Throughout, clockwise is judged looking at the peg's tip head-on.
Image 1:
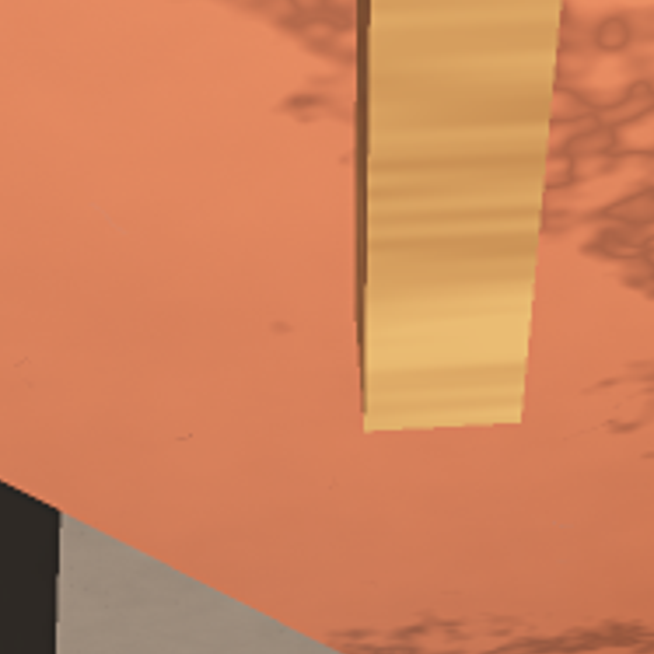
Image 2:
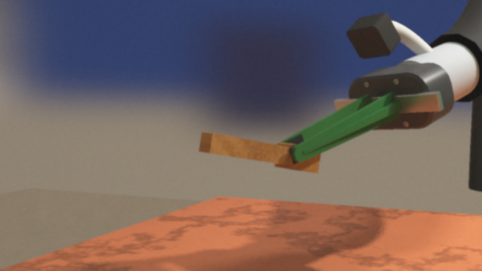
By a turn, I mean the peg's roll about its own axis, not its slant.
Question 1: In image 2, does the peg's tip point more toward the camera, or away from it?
toward
